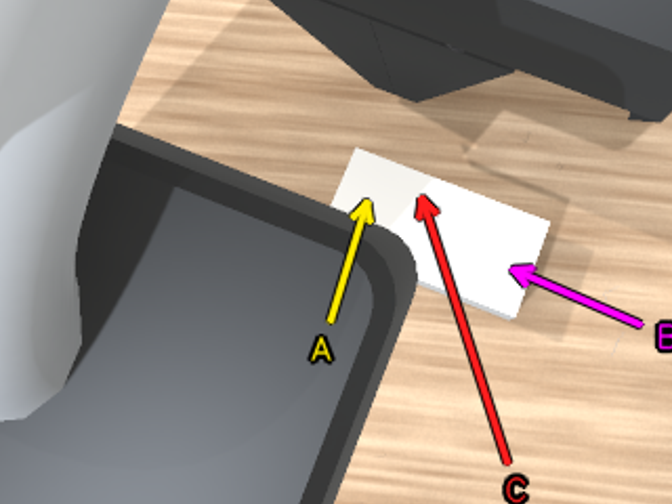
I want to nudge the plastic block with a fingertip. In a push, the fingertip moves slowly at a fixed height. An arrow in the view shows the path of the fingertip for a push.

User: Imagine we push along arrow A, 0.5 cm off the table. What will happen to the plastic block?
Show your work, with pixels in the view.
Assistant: The push goes from (330, 320) to (366, 202).
In the view, it goes mostly up.
The center of mass is at (433, 234).
The push's line passes left of the center of mass.
Pushing up, left of the center of mass, turns it clockwise.
Answer: It slides, and turns clockwise by about 35° (seen from above).
